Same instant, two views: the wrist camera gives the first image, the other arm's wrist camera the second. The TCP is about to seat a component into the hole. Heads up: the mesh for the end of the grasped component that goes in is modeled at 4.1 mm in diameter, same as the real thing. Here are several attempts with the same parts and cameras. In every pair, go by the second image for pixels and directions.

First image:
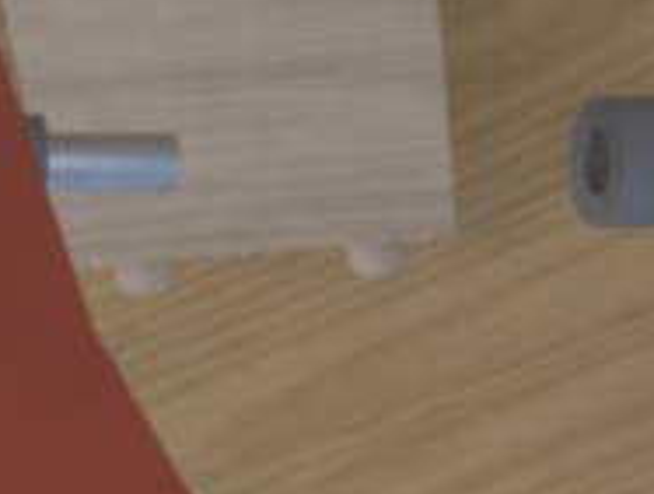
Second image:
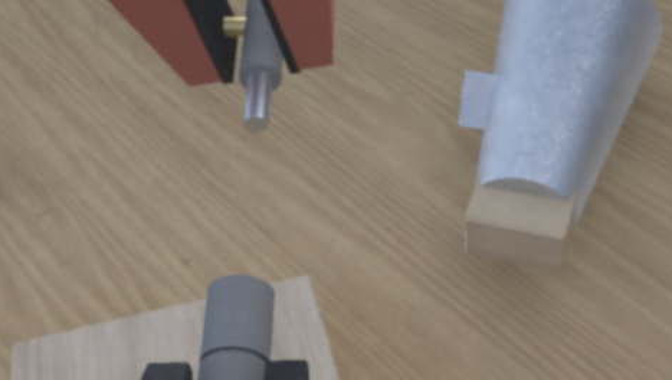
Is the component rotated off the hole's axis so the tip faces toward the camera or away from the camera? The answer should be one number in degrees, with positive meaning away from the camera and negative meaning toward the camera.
0
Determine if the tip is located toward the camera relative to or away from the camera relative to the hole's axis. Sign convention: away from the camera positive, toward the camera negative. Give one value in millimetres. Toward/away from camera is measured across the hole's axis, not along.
0
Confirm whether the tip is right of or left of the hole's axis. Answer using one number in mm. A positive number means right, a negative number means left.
0
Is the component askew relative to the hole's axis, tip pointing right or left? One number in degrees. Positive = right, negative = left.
0
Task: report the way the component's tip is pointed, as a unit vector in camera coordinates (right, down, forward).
[-0.02, 0.72, -0.69]

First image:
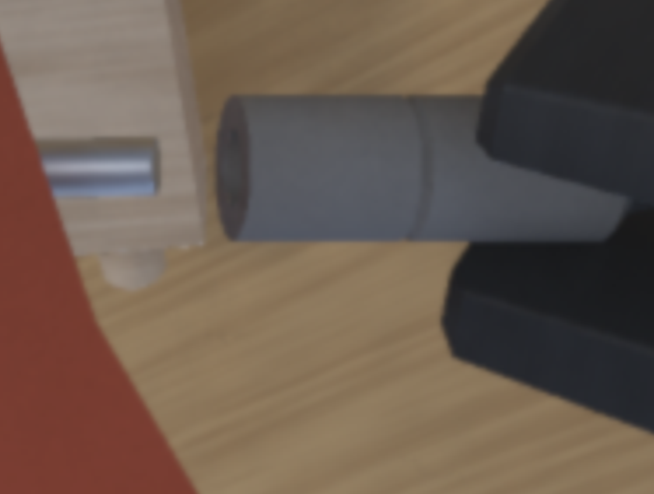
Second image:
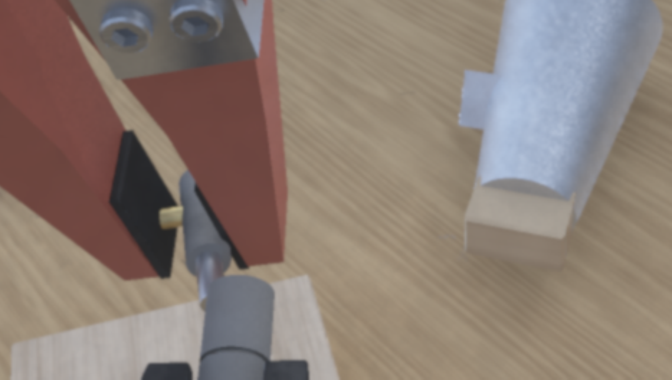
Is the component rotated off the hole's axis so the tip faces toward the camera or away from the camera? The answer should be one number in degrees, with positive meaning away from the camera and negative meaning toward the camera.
-19
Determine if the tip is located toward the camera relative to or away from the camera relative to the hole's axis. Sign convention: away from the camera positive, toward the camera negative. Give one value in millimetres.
9
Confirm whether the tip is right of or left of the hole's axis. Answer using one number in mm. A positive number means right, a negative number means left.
-4
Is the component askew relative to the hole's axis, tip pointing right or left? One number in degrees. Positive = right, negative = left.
9
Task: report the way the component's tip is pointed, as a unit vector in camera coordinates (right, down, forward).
[0.18, 0.48, -0.86]
